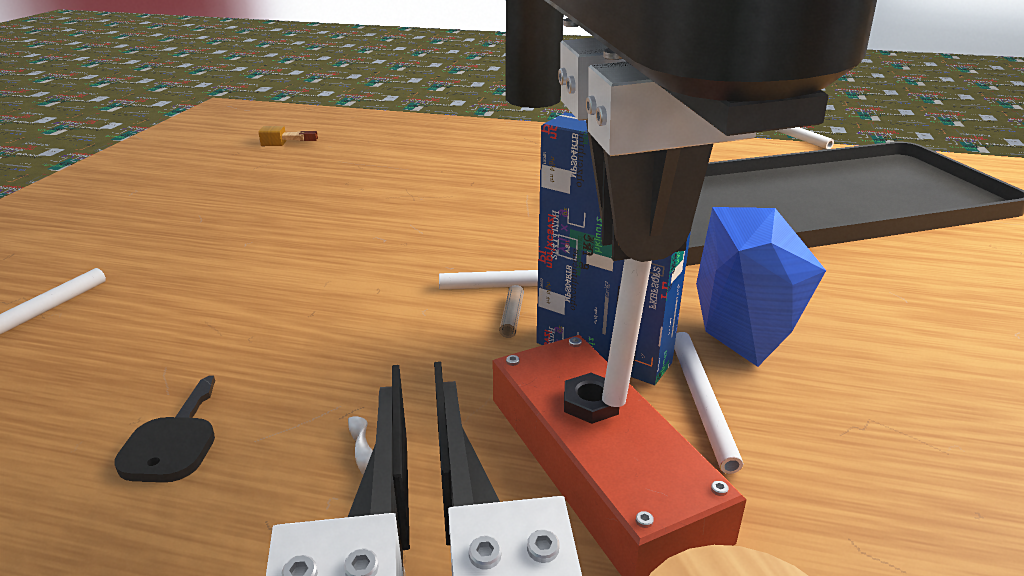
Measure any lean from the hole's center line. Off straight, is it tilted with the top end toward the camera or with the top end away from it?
Top away

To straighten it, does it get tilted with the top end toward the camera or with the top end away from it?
Top toward

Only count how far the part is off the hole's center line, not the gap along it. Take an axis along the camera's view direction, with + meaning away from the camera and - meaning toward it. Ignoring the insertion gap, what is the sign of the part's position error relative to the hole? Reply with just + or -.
-

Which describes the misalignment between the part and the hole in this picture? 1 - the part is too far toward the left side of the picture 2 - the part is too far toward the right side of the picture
2

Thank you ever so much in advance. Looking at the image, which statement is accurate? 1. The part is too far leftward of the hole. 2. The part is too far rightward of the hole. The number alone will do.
2

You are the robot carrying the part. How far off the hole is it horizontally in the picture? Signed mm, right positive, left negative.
+7 mm

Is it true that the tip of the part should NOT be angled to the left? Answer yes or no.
yes

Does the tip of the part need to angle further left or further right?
Further right

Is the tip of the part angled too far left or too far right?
Too far left
